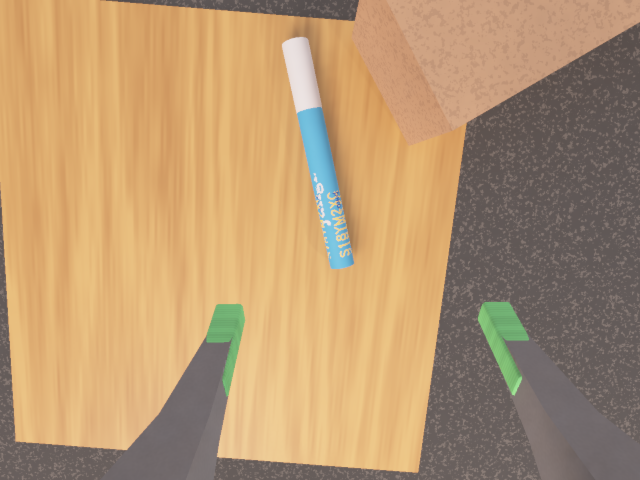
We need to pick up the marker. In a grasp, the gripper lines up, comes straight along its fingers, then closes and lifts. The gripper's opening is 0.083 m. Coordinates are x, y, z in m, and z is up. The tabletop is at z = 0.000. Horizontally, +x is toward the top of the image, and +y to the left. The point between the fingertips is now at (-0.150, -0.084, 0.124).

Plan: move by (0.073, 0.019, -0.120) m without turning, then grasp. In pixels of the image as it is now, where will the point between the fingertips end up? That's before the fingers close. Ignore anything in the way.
(314, 135)

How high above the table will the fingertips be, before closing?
0.004 m

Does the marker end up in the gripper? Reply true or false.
true

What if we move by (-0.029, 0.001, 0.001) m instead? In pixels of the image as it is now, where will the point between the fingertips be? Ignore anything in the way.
(357, 387)

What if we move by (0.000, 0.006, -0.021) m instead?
(341, 293)

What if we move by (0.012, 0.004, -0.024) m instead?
(346, 262)
